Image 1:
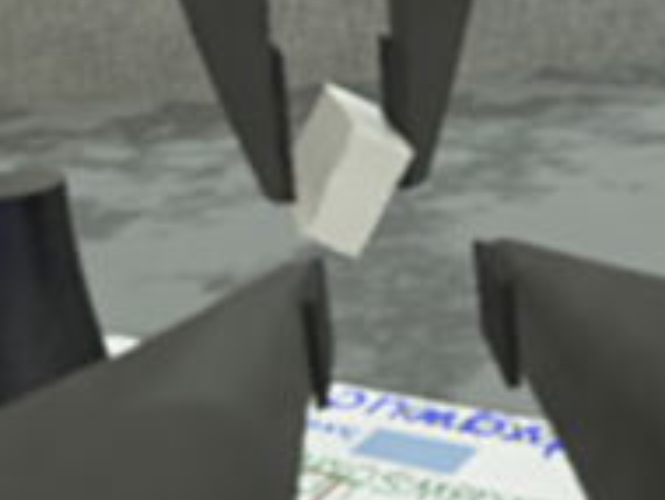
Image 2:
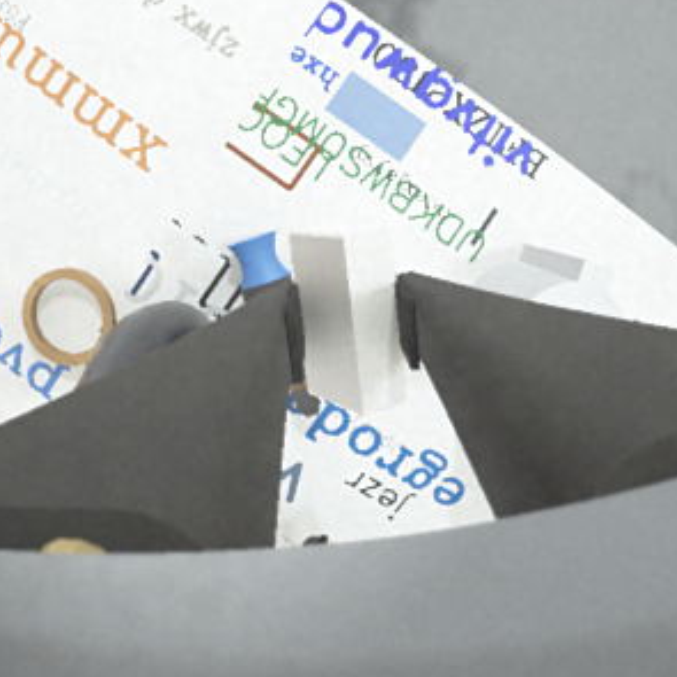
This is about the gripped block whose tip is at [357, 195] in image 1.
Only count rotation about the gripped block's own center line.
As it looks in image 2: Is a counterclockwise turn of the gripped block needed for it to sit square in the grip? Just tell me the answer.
No
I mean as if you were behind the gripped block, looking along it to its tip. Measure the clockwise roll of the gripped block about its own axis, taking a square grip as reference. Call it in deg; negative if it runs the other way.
-32
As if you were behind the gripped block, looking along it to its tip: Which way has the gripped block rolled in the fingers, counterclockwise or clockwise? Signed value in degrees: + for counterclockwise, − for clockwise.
32
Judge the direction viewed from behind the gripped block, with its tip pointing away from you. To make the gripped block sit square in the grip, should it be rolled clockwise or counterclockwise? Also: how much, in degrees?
32° clockwise
